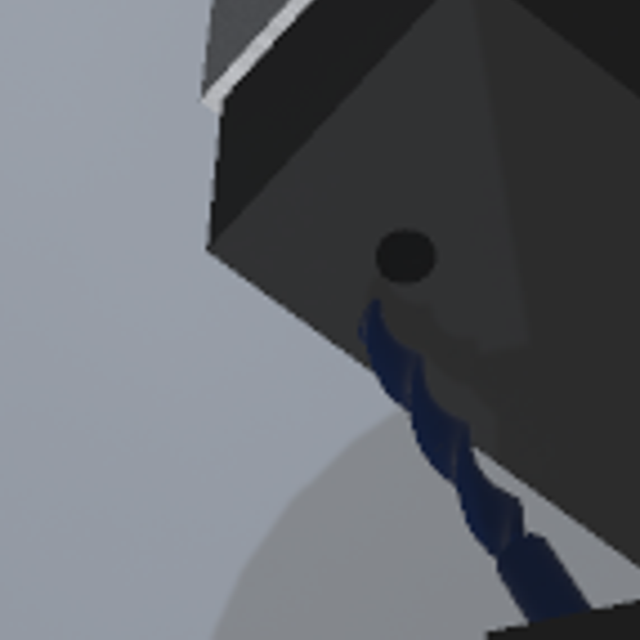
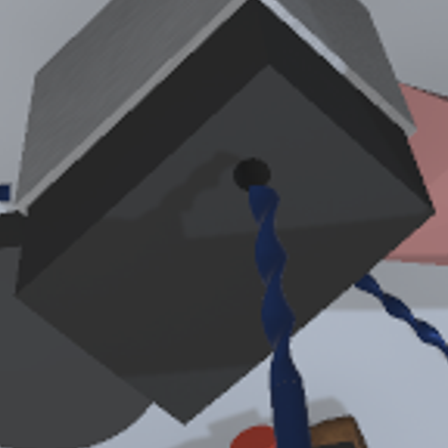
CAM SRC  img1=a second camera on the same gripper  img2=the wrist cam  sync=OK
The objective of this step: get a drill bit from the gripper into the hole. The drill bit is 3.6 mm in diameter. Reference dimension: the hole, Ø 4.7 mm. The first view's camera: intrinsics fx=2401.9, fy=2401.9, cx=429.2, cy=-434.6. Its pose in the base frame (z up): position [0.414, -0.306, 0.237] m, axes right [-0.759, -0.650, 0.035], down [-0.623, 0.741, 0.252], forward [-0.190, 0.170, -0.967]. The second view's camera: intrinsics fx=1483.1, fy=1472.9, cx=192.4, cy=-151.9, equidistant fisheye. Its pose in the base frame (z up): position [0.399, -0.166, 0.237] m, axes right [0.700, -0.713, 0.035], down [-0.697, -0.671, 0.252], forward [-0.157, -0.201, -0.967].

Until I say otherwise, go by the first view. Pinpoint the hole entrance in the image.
[405, 256]

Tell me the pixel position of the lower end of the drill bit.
[370, 321]

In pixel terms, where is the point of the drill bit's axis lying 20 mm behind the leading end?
[468, 472]

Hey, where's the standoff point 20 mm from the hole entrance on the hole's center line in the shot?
[413, 412]

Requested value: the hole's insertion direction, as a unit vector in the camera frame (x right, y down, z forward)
[-0.03, -0.25, 0.97]

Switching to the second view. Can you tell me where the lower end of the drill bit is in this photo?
[263, 190]

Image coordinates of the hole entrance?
[251, 174]

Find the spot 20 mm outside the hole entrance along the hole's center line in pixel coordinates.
[264, 255]

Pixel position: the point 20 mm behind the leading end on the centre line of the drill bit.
[279, 321]

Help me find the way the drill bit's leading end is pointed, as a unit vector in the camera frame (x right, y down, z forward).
[-0.05, -0.54, 0.84]

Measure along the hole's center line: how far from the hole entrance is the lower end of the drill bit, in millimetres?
9 mm

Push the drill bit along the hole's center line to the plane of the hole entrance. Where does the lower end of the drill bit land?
[257, 155]

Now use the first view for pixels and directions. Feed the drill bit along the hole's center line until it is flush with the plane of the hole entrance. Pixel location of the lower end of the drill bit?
[369, 252]

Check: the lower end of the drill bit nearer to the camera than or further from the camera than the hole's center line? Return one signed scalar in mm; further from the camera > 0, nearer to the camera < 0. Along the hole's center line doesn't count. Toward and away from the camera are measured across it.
-1

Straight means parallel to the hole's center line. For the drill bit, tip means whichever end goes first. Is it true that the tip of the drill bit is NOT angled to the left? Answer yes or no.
no

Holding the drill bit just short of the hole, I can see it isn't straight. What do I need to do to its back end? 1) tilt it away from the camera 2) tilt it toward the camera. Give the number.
1

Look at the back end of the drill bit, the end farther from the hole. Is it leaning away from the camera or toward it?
Toward it

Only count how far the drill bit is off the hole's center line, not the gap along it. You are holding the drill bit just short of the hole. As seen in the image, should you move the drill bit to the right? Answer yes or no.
Yes
